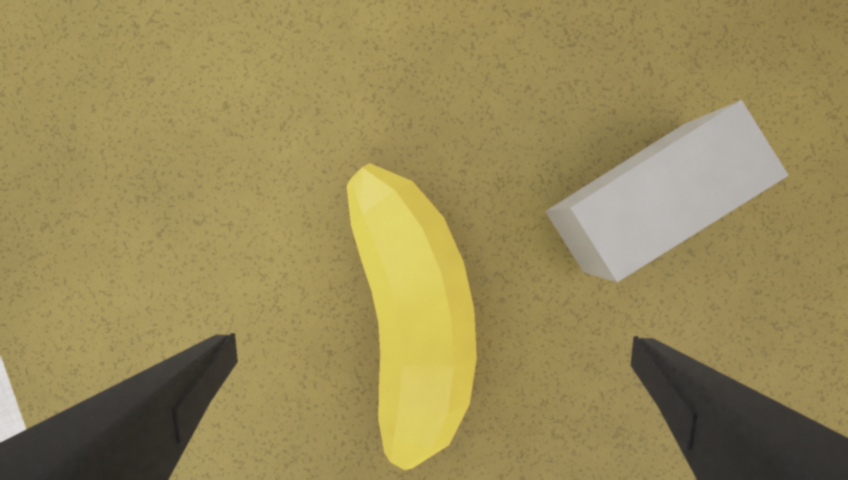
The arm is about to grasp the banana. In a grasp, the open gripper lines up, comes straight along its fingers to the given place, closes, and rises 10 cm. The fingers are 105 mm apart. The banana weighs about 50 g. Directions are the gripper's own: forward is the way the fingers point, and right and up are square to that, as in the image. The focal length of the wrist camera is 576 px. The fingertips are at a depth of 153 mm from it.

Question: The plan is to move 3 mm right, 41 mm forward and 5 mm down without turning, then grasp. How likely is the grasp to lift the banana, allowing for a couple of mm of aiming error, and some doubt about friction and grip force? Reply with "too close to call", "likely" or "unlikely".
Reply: likely

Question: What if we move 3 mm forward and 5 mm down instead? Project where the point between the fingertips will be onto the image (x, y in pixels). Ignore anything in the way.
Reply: (433, 360)

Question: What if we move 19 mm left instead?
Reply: (360, 348)
